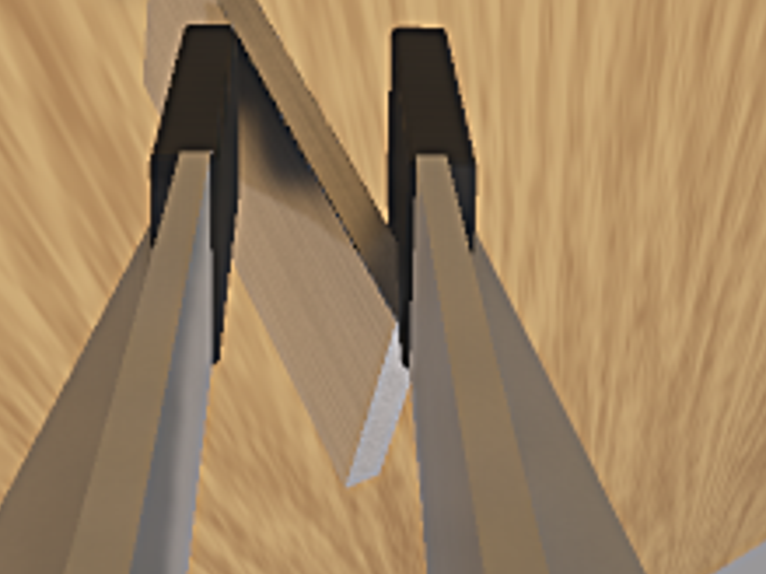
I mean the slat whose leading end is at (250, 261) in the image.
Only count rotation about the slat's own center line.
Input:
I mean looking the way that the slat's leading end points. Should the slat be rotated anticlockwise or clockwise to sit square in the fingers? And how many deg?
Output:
26.6 degrees clockwise

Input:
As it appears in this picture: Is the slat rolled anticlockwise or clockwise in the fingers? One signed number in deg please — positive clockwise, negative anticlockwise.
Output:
-26.6

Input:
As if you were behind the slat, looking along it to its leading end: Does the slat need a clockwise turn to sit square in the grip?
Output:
Yes

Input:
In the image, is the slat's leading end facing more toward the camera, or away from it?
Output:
Away

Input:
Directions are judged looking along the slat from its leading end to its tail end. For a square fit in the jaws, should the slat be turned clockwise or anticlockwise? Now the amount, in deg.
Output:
26.6 degrees anticlockwise
